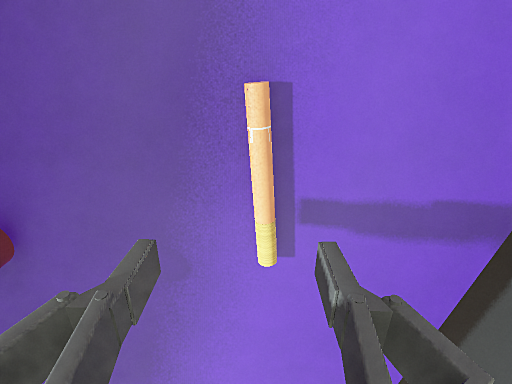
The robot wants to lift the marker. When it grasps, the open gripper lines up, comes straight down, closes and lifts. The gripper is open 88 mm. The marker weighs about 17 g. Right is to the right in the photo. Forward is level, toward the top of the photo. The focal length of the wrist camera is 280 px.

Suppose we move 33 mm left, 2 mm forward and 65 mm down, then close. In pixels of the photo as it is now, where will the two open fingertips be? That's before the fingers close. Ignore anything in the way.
(143, 201) and (257, 202)

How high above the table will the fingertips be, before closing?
7 mm

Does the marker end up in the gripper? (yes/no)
no

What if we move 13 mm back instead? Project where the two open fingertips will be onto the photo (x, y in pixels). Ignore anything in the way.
(162, 275) and (314, 277)

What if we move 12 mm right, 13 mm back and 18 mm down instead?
(190, 255) and (328, 257)

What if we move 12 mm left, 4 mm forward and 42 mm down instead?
(160, 213) and (287, 215)

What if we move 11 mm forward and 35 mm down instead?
(173, 209) and (307, 211)

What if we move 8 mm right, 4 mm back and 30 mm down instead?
(186, 232) and (319, 234)

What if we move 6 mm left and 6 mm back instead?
(149, 263) and (304, 265)

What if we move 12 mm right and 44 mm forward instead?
(171, 183) and (349, 185)

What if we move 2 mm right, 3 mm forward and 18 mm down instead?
(170, 233) and (313, 235)
